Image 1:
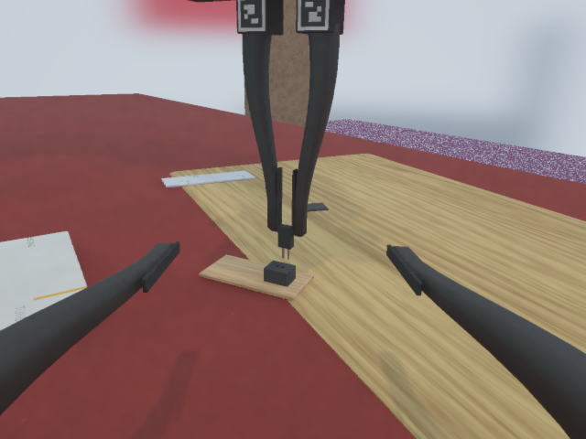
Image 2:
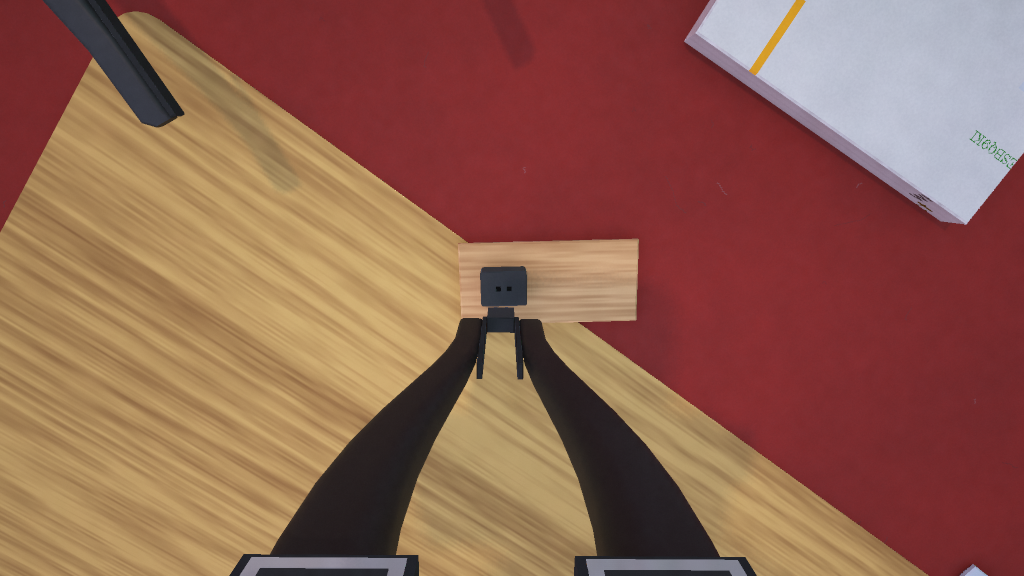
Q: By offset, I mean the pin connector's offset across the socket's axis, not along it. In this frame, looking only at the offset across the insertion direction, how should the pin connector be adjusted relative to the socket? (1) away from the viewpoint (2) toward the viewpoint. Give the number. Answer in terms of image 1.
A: 2
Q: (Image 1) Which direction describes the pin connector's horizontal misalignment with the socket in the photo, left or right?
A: Right
